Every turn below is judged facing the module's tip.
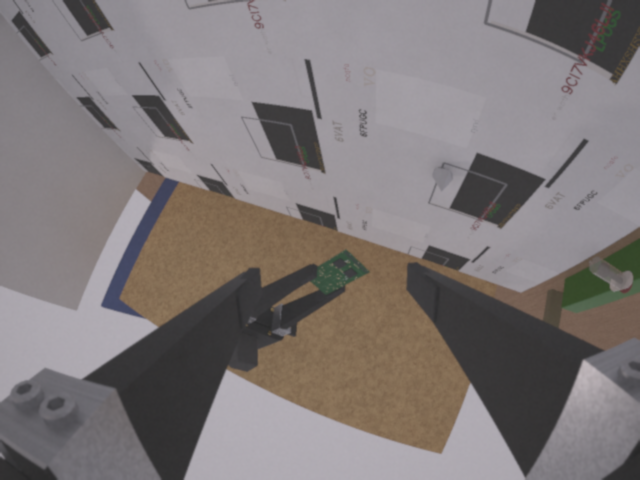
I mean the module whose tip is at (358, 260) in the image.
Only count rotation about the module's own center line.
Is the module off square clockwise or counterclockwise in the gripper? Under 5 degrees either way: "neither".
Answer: clockwise

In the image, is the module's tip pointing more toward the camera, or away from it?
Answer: toward

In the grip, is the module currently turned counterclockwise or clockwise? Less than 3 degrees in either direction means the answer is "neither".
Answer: clockwise
